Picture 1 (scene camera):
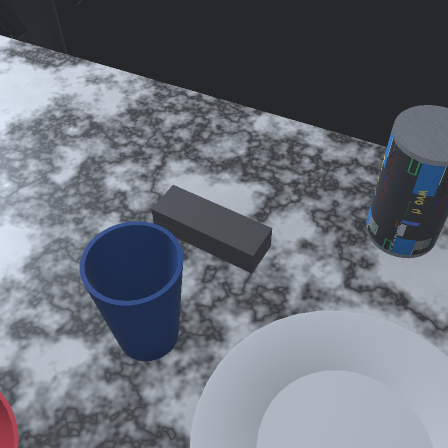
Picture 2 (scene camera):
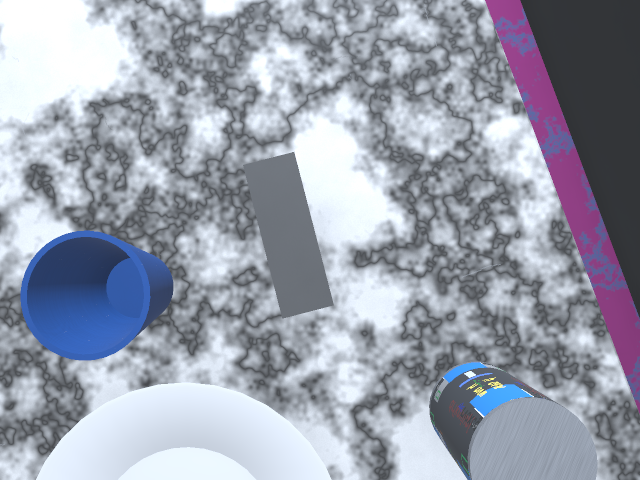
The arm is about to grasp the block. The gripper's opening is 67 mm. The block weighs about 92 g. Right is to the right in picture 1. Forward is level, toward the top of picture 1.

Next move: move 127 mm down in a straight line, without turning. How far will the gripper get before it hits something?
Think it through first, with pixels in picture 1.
Path of the gripper's tip: (51, 18) to (78, 117)
Height above the table: 114 mm to -13 mm
After 109 mm, a finger hits the table at (50, 122).
Answer: About 109 mm
